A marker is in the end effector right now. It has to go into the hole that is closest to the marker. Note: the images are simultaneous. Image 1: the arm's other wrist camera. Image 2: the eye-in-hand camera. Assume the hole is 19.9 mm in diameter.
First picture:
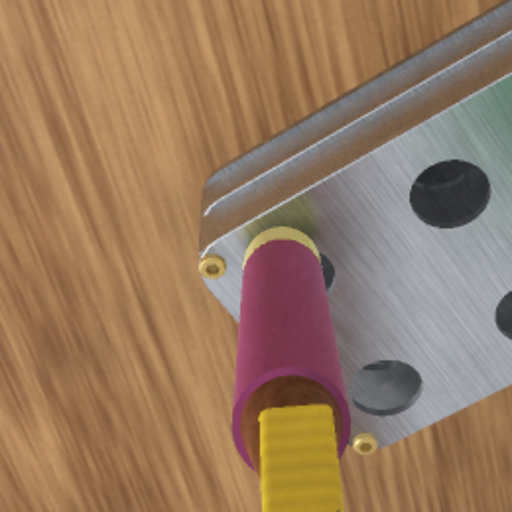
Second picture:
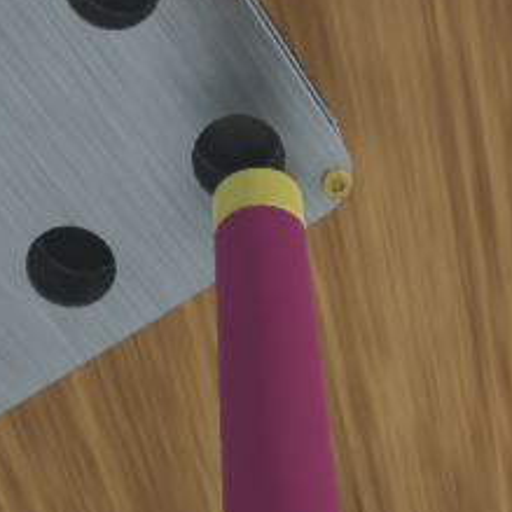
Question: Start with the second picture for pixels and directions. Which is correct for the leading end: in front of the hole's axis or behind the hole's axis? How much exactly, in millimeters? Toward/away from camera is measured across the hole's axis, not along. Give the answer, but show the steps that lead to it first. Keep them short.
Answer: The second picture: leading end at (257, 198), hole at (238, 160)
The first picture: leading end at (282, 263), hole at (296, 279)
Let g be the gap along the axis, d the offset away from the second picture's camera, and s the offset to the right in the second picture
s ≈ 3.4 mm
In the second picture it looks 8.2 mm out along the axis: 0.31 g + 0.95 d - 0.02 s = 8.2
In the first picture it looks -4.0 mm out along the axis: 0.63 g - 0.78 d - 0.02 s = -4.0
Solving: g = 3.2 mm, d = 7.6 mm
Answer: behind, 7.6 mm
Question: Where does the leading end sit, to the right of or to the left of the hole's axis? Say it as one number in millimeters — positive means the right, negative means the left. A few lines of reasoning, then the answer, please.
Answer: Leading end at (257, 198), hole at (238, 160)
Gap along the axis ≈ 3.3 mm
Pushed straight in, it lands at (256, 193)
Its miss has a component of 15.9 px to the right
Scale that way ≈ 4.69 px/mm
Offset = 15.9 / 4.69 = 3.4 mm
Answer: 3.4
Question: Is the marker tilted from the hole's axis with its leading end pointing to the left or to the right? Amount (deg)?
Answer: 0°
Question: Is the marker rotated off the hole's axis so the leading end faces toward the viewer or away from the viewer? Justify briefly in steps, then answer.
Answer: If it were straight, the marker would be seen about 21° from end-on
It's seen about 42° from end-on
Its tail end leans 42 - 21 = 21° away from the viewer, so its leading end points toward the viewer
Answer: toward
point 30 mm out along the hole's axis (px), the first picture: (303, 365)
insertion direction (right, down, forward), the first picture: [-0.04, -0.42, 0.91]
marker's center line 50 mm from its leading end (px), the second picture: (271, 388)
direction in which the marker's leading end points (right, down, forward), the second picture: [-0.06, -0.73, 0.69]
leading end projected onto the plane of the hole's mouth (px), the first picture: (281, 255)
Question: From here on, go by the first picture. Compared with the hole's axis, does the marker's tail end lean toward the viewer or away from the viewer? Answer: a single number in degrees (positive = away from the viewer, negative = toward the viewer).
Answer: -22
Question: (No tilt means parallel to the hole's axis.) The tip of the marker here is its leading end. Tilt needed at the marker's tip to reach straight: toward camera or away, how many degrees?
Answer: Toward, 22°
